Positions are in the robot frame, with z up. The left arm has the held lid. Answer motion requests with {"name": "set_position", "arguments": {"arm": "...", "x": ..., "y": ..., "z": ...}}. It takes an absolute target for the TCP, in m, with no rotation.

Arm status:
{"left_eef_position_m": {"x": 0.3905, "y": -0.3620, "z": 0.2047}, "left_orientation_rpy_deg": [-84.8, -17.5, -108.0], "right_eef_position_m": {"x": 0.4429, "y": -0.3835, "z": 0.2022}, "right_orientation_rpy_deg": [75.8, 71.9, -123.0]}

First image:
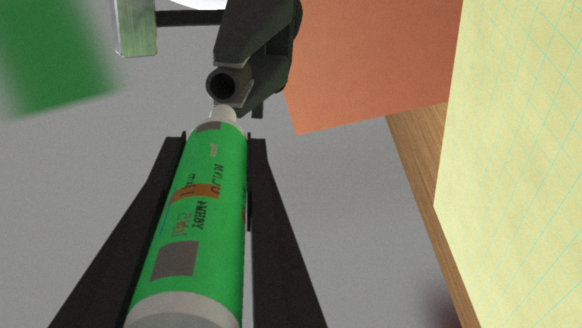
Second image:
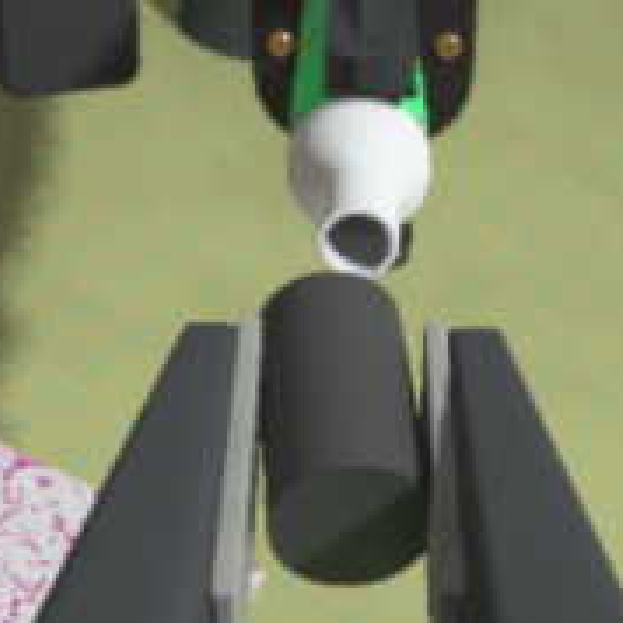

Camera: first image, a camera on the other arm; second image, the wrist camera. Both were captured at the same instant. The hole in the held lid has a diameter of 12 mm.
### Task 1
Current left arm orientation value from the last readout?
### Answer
[-84.8, -17.5, -108.0]
